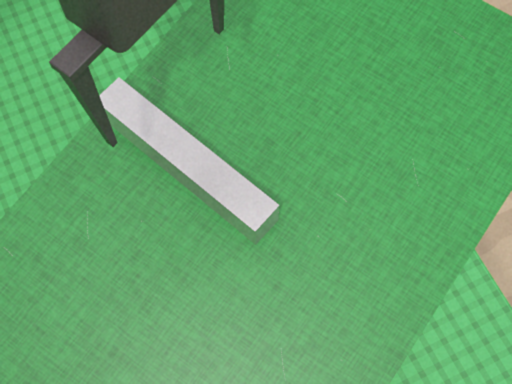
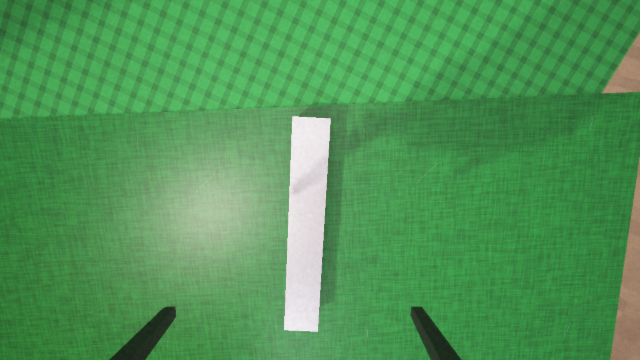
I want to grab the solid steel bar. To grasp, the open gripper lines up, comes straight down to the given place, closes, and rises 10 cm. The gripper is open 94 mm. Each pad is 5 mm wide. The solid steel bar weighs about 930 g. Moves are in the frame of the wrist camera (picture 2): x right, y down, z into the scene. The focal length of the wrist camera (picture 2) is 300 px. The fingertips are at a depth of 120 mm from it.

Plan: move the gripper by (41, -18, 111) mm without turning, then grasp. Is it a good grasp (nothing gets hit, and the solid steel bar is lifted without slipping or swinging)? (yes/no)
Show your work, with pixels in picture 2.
Open fingertips: (298, 224) and (420, 224)
Their height above the table: 11 mm
Way in: a finger hits the solid steel bar at (291, 236).
Answer: no
